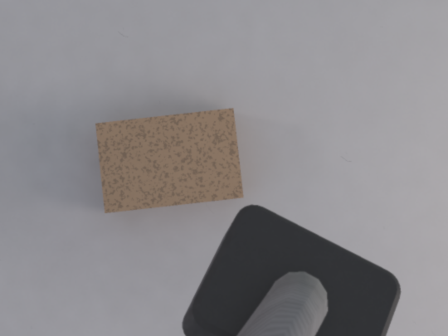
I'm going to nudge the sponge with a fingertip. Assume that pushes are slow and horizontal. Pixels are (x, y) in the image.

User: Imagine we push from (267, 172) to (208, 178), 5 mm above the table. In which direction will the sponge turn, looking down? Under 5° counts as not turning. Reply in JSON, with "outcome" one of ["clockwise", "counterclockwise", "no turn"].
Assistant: {"outcome": "clockwise"}
